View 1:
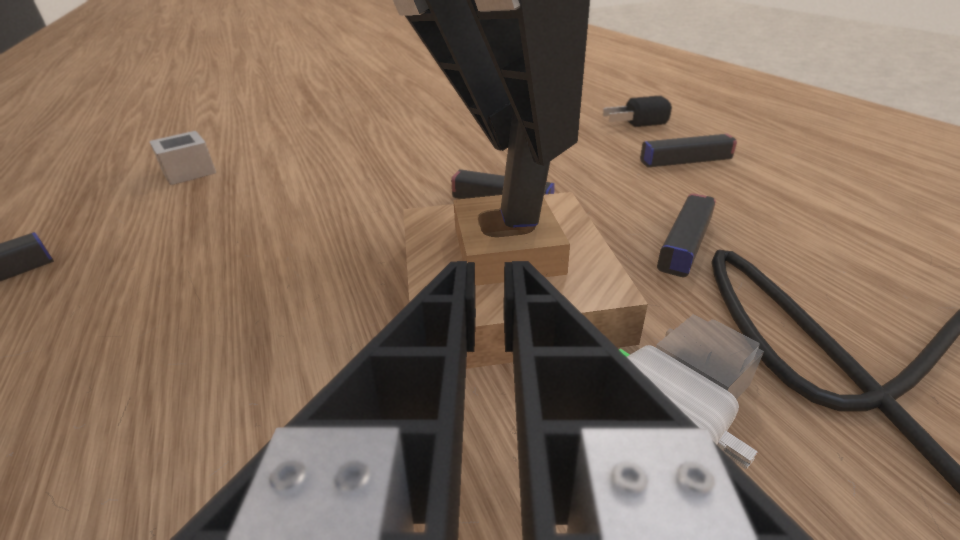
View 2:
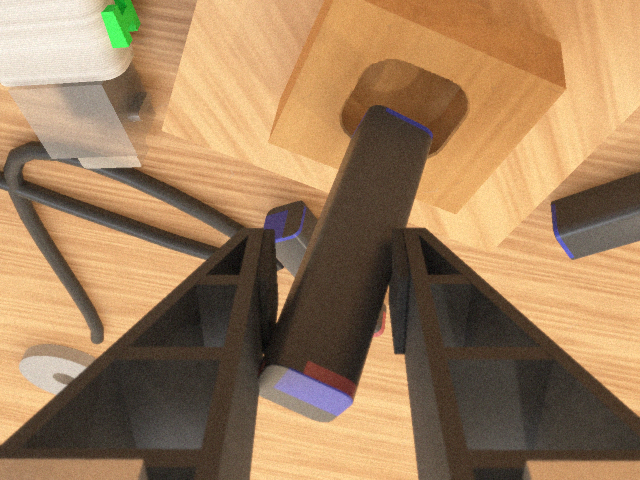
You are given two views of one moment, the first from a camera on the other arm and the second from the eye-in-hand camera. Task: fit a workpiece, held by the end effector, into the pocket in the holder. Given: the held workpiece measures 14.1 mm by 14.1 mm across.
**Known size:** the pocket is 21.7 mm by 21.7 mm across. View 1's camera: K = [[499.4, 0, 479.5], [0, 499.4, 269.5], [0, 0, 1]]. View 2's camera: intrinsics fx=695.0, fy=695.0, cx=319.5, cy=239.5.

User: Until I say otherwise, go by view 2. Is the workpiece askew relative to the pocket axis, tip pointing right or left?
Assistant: right

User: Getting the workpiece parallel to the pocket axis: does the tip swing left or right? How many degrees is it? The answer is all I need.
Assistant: left, 9°

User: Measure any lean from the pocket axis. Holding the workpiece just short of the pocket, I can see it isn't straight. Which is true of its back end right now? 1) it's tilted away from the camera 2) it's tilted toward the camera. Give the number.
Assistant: 1

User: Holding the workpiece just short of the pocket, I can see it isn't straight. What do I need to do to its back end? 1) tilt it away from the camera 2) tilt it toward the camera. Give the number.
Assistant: 2

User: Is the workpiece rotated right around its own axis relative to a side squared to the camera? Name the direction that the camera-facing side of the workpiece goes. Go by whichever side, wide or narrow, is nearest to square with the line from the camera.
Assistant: yes

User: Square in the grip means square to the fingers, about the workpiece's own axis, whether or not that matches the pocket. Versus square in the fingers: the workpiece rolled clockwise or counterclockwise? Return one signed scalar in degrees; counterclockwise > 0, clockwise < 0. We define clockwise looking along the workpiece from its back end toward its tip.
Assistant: -21

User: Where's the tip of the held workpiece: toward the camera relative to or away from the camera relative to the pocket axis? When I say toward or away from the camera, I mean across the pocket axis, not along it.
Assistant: away

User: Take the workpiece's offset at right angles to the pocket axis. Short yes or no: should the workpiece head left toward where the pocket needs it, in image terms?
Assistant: No

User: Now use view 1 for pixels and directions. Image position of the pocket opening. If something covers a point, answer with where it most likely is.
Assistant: (505, 221)

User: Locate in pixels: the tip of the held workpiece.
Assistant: (519, 216)

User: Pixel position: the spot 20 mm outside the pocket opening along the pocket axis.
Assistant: (505, 176)

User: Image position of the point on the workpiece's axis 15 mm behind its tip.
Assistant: (524, 185)

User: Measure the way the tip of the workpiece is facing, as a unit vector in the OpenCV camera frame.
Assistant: [-0.07, 0.73, 0.68]

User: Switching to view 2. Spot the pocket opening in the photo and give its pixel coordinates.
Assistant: (403, 113)

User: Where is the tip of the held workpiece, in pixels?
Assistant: (391, 138)

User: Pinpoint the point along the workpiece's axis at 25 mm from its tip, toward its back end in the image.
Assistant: (358, 232)

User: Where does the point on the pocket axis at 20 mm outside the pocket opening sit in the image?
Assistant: (395, 187)

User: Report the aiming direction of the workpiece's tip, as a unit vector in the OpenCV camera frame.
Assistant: [0.30, -0.76, 0.58]

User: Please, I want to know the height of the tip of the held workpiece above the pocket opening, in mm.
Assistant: 1.5 mm

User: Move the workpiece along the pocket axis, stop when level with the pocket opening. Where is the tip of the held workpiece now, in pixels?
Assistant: (391, 133)

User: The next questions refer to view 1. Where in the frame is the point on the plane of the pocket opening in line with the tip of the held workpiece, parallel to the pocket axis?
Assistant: (519, 219)
